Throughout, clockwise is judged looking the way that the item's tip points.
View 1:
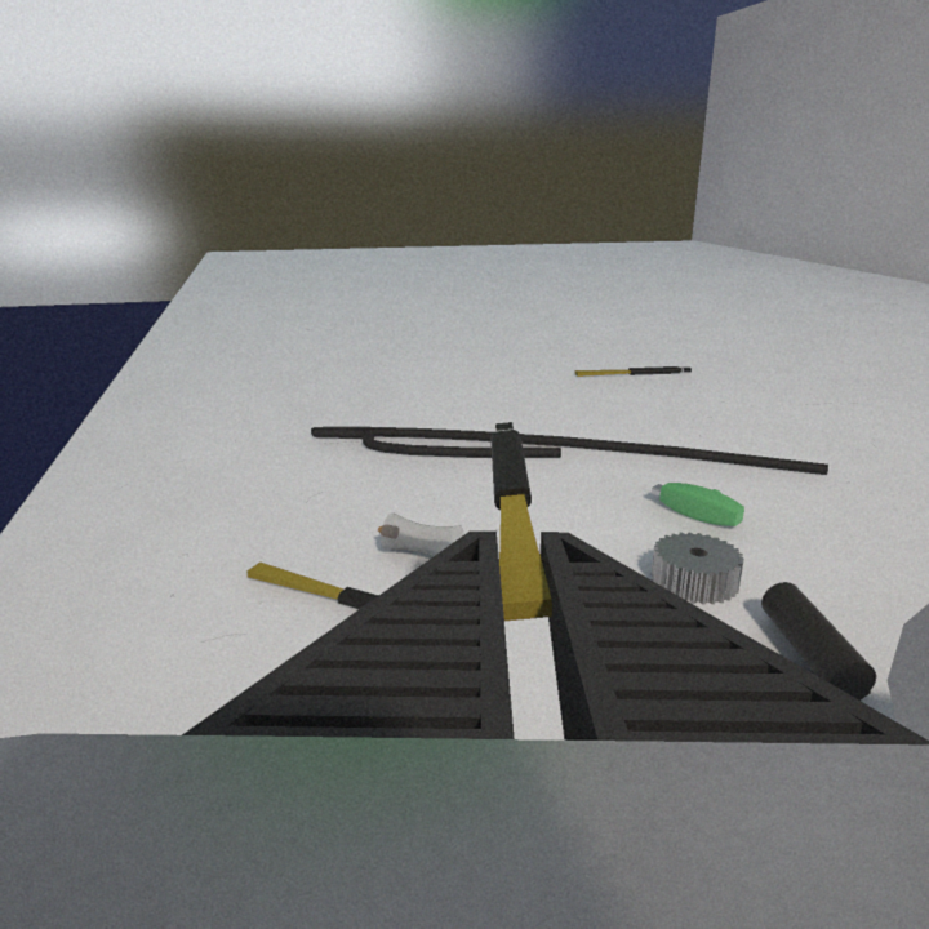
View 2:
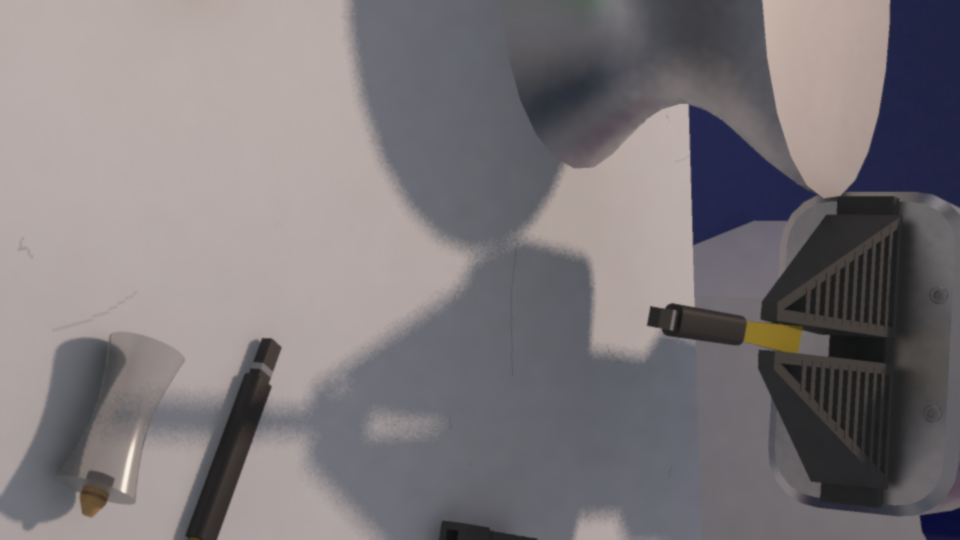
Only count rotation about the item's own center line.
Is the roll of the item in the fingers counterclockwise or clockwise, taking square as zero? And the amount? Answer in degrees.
Counterclockwise, 7 degrees
